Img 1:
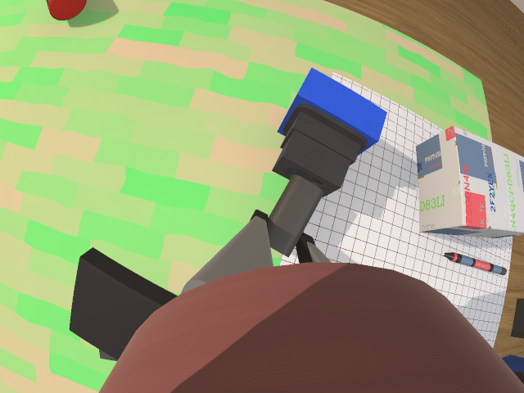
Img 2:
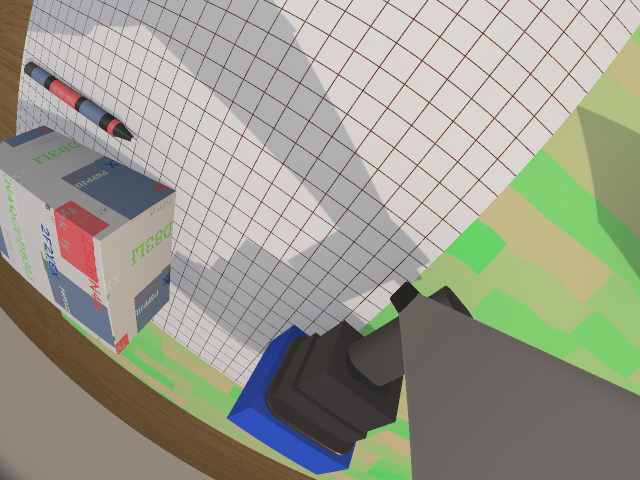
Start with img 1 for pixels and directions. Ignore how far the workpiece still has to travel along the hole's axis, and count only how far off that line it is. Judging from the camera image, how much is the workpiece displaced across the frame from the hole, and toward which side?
4 mm toward the right
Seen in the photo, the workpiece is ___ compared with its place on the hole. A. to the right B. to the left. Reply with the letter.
A
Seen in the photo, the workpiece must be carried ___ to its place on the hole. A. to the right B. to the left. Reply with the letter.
B
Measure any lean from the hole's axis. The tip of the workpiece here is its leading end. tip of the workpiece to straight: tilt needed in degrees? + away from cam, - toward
+5°
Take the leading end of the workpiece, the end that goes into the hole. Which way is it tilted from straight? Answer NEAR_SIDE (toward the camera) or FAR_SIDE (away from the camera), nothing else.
NEAR_SIDE
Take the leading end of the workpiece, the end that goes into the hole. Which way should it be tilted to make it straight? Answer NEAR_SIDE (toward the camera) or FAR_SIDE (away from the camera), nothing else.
FAR_SIDE
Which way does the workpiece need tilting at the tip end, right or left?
Left
